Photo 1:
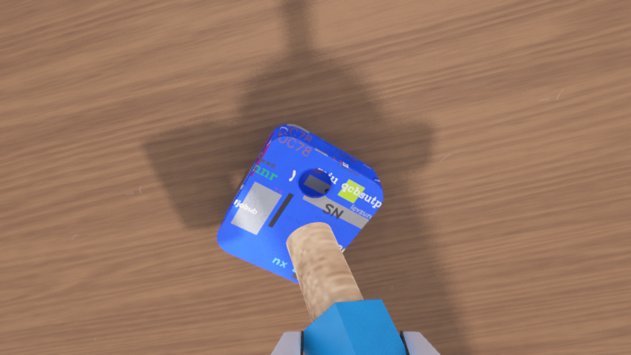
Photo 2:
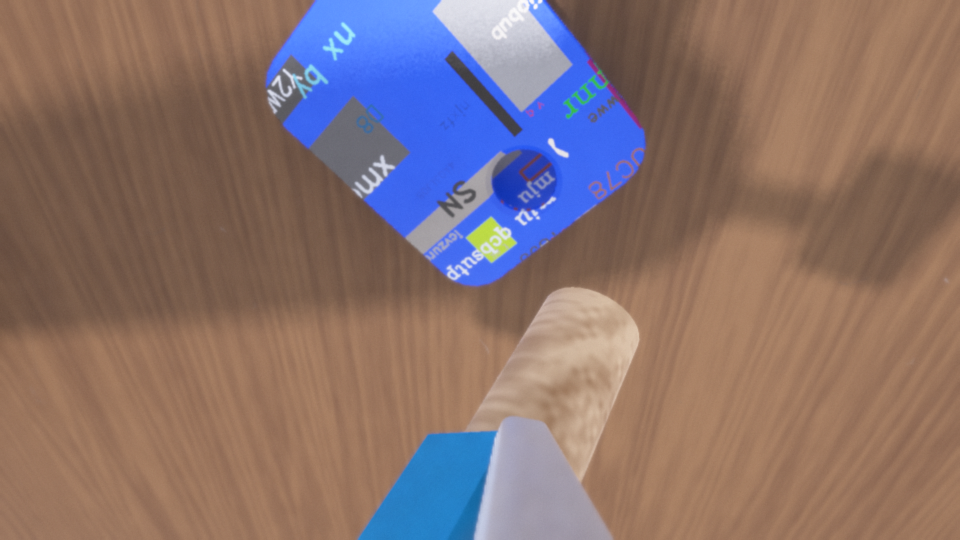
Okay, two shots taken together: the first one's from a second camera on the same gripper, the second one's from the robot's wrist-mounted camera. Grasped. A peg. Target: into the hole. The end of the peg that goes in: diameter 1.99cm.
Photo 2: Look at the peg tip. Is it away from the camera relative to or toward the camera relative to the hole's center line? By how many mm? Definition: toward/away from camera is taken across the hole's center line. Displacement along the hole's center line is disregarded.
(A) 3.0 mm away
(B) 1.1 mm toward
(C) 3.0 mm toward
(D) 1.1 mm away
A
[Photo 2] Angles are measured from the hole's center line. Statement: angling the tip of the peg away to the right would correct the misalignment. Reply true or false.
false
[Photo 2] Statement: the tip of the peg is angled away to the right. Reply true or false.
true
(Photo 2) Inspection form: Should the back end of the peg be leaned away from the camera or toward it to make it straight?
The back end should be leaned 13° toward the camera.
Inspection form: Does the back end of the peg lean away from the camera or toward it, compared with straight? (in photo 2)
The back end leans 13° away from the camera.
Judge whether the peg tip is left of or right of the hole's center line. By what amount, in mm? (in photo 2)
15.9 mm right
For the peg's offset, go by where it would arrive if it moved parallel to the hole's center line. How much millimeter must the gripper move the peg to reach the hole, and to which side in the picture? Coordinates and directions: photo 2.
15.9 mm to the left
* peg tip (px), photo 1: (309,237)
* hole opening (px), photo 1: (315,185)
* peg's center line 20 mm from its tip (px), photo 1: (326,280)
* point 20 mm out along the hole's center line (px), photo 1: (314,201)
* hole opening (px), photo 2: (523,183)
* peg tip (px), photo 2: (589,324)
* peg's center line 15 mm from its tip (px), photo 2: (559,382)
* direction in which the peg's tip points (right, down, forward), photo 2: [0.49, -0.63, 0.60]
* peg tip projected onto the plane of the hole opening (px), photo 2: (572,190)
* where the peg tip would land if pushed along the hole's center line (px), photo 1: (311,163)
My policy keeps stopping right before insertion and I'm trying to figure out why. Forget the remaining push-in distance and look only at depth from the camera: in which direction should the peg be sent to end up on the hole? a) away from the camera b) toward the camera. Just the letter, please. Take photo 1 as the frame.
a
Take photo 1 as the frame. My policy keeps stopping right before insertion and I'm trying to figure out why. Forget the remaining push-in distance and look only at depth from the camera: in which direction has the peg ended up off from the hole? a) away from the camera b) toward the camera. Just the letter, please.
b
